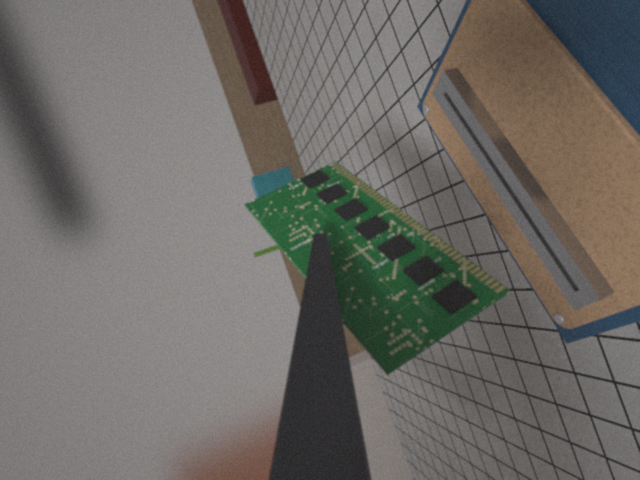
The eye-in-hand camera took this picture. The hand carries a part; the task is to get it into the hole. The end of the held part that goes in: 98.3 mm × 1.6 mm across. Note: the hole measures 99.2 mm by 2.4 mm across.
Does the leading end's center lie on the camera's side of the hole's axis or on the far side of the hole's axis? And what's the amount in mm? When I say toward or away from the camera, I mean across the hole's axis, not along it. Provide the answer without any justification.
Far side, 2 mm

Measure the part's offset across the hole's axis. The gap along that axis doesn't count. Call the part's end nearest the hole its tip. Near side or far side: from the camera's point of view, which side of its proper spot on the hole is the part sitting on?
Far side

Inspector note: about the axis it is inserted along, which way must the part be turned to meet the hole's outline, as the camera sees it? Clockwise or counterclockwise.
clockwise

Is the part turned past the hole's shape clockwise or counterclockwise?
counterclockwise

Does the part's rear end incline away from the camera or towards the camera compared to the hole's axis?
Towards

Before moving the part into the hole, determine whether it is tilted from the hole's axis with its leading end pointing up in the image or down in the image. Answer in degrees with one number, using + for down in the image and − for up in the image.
-8

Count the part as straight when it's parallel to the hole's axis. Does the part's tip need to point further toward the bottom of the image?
Yes
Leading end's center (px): (405, 213)
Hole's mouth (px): (504, 181)
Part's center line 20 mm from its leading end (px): (363, 236)
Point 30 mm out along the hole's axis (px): (442, 203)
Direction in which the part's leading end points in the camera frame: [0.84, -0.45, 0.30]
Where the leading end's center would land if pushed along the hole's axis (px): (499, 181)
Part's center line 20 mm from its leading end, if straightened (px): (359, 230)
